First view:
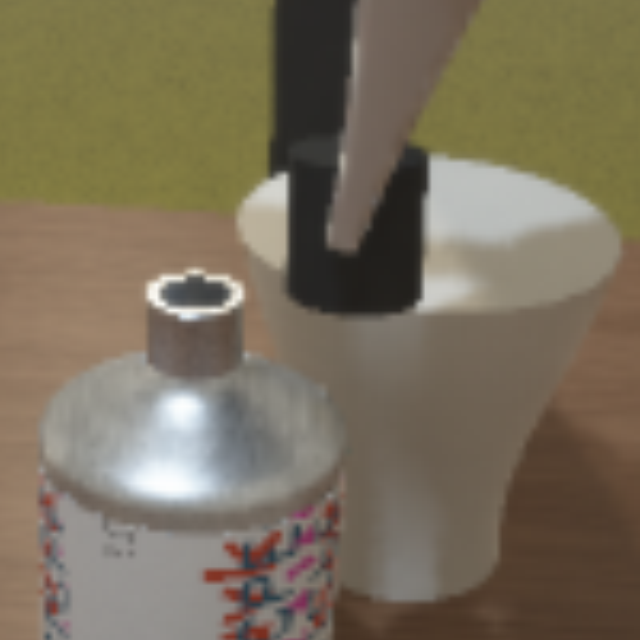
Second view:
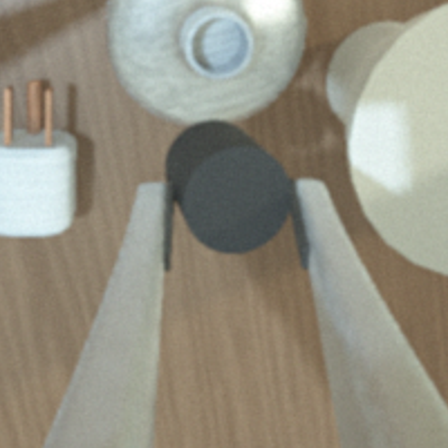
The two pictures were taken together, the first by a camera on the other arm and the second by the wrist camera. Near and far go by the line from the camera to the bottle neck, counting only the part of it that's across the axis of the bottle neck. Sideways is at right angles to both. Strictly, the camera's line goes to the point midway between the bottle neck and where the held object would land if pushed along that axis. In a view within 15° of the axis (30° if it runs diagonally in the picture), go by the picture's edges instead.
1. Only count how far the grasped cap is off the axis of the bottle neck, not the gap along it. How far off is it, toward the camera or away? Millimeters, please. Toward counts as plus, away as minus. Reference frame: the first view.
+7.6 mm

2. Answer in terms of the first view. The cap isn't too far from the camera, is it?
No, it isn't.

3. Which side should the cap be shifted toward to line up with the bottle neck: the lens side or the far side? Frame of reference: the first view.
the far side

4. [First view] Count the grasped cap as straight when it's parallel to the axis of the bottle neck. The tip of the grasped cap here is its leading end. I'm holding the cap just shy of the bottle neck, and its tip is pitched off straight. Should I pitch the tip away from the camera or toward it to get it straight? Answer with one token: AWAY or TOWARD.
AWAY

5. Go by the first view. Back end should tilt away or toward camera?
toward

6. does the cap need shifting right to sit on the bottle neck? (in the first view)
no

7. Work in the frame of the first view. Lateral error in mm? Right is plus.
24.2 mm
